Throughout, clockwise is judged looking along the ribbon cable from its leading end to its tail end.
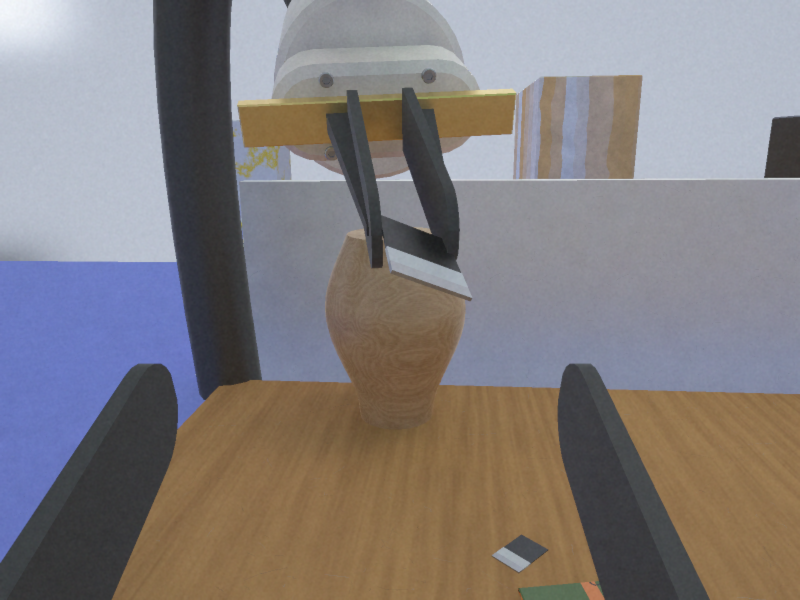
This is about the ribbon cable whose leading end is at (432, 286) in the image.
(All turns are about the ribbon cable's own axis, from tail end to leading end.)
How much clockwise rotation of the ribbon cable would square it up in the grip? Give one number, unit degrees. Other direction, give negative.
-26
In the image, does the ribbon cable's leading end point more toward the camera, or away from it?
toward
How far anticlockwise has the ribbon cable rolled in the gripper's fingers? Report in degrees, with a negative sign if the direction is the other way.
-26
